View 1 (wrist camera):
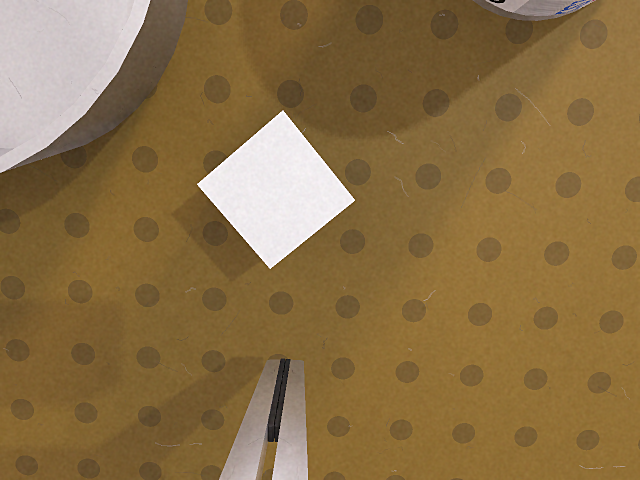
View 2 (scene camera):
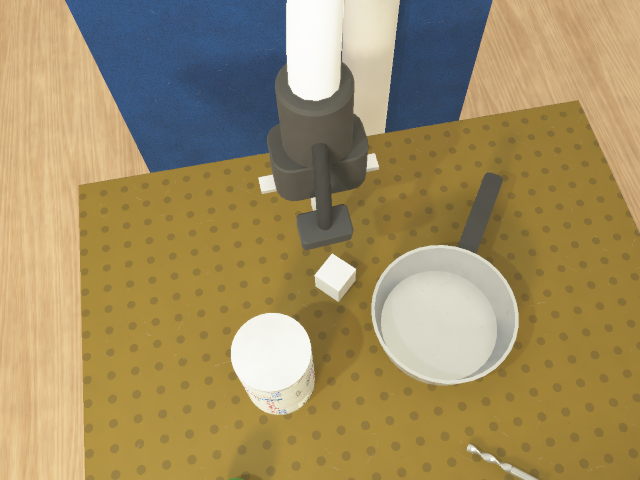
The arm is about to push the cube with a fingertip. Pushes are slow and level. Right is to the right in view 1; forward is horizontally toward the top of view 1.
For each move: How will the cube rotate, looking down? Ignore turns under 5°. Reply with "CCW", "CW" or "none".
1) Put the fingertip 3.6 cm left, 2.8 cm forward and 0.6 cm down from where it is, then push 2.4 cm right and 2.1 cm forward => none
